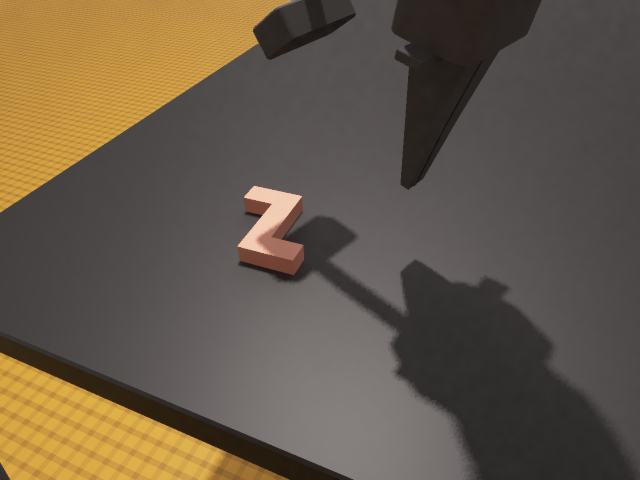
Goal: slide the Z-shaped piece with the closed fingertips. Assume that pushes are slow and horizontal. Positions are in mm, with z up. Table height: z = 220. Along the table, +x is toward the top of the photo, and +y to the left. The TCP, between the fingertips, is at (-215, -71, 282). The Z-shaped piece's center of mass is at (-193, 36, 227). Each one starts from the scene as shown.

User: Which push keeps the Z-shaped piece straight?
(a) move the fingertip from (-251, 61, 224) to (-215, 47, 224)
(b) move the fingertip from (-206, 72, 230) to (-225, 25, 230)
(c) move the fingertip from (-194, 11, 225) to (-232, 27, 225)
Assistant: (a)

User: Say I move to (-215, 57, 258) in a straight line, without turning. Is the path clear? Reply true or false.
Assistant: true

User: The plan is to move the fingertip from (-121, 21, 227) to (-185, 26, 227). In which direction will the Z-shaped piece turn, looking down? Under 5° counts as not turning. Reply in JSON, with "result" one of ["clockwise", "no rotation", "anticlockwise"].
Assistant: {"result": "clockwise"}

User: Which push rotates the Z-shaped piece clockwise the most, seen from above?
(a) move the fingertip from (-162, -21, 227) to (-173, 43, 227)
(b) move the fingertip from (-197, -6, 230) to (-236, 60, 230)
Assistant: (b)

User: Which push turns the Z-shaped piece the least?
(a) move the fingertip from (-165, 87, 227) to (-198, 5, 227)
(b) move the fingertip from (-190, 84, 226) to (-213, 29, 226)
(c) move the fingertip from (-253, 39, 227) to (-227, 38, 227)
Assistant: (c)

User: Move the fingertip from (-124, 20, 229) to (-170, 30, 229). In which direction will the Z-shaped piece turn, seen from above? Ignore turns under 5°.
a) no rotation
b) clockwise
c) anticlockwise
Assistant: a

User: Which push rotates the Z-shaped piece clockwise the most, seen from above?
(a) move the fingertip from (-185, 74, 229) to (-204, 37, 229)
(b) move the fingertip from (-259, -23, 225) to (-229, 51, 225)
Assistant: (b)
